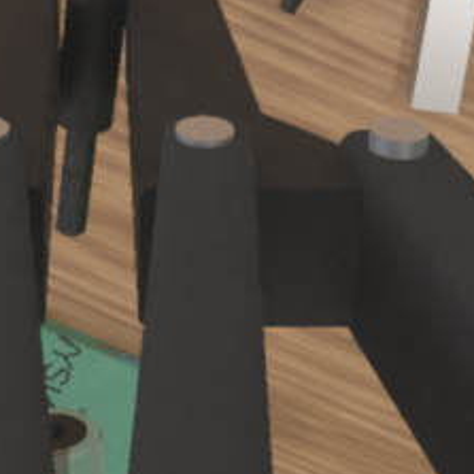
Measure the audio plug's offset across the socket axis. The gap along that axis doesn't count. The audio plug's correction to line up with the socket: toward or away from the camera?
Away

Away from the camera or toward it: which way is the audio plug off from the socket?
toward

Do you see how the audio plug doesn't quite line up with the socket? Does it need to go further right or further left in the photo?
It needs to go further left.

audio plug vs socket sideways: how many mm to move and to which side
2.2 mm, left

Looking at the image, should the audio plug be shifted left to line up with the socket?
Yes

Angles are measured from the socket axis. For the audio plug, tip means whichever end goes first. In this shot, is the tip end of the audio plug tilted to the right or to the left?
It's tilted to the left.

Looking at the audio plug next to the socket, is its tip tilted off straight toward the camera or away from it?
Its tip is tilted off away from the camera.

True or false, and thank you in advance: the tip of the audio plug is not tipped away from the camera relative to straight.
False
